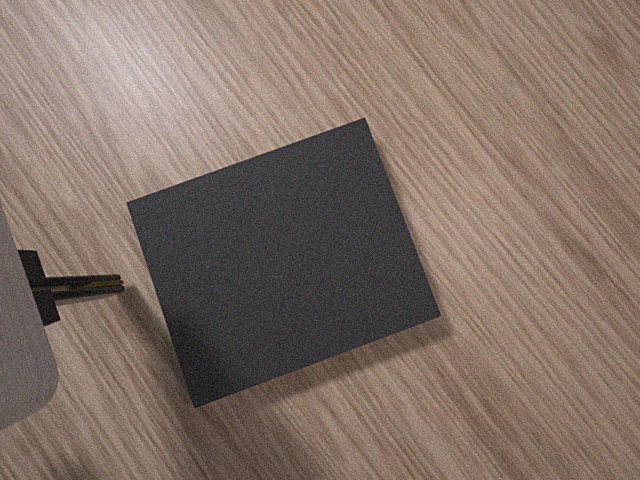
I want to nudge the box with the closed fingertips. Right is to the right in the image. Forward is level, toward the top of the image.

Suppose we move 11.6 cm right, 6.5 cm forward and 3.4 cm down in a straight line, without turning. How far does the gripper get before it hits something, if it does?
About 2.4 cm
